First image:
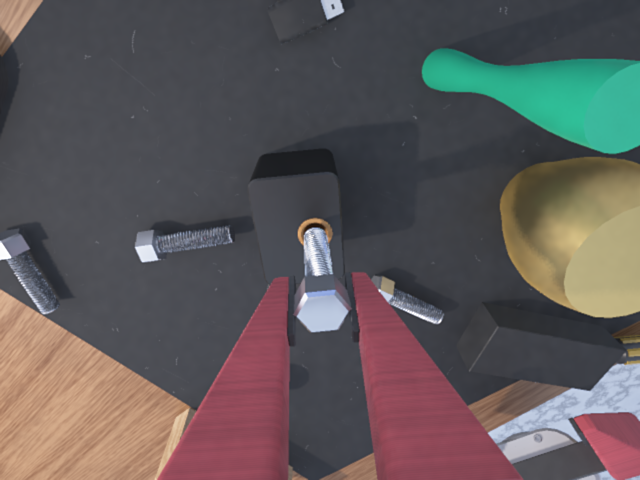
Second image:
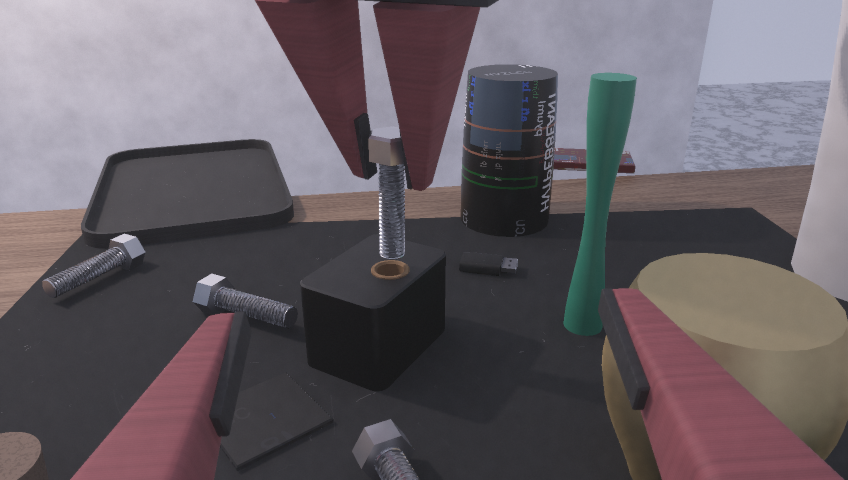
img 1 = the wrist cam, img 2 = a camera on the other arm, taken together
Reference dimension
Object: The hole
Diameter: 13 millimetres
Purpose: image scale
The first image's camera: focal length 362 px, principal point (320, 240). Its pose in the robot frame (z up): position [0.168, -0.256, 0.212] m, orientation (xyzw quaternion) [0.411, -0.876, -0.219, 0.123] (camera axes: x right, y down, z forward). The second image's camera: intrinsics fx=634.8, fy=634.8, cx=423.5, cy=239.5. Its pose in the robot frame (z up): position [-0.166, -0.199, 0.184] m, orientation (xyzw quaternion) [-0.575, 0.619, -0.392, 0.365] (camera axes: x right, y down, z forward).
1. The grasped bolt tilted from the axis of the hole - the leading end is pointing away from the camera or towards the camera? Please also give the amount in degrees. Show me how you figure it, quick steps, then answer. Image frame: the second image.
If it were straight, the grasped bolt would be seen about 63° from end-on
It's seen about 63° from end-on
Its tail end leans 63 - 63 = 0°
So: 0 degrees
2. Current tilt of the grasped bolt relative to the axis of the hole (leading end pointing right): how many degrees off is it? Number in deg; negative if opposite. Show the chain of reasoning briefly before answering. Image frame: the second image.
Leading end at (392, 254)
50 mm back along its center line: (391, 151)
If it were straight, that would be at (389, 150)
The difference has a component of 1.9 px right
At about 2.32 px/mm, that's 1.9 / 2.32 = 0.8 mm
Its tail end leans asin(0.8 / 50) = 1° that way, so its leading end points left
So: -1
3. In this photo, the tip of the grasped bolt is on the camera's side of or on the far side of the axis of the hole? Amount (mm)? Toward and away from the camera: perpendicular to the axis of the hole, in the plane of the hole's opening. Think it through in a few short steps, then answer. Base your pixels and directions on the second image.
The second image: leading end at (392, 254), hole at (390, 268)
The first image: leading end at (315, 237), hole at (315, 234)
Let g be the gap along the axis, d the offset away from the second image's camera, and s the offset to the right in the second image
s ≈ 1.1 mm
In the second image it looks 6.5 mm out along the axis: 0.88 g + 0.47 d = 6.5
In the first image it looks 1.6 mm out along the axis: 0.47 g - 0.71 d - 0.52 s = 1.6
Solving: g = 6.7 mm, d = 1.4 mm
So: 1.4 mm to the far side
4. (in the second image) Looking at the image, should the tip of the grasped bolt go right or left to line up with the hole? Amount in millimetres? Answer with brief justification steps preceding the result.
Leading end at (392, 254), hole at (390, 268)
Gap along the axis ≈ 6.6 mm
Pushed straight in, it lands at (392, 266)
Its miss has a component of 2.4 px right
Scale that way ≈ 2.14 px/mm
Offset = 2.4 / 2.14 = 1.1 mm
So: 1.1 mm left
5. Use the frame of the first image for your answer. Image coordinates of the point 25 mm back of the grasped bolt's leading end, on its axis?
(318, 264)
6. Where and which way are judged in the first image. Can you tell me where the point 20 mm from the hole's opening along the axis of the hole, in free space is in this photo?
(316, 254)
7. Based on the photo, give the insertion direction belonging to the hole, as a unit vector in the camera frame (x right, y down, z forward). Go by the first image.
[-0.04, -0.48, 0.87]
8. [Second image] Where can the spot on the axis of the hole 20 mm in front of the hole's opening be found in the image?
(389, 229)
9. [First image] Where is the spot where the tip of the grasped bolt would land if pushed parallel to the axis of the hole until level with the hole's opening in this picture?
(315, 231)
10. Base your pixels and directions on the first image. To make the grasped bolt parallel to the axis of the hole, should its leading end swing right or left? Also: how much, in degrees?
1 degree right
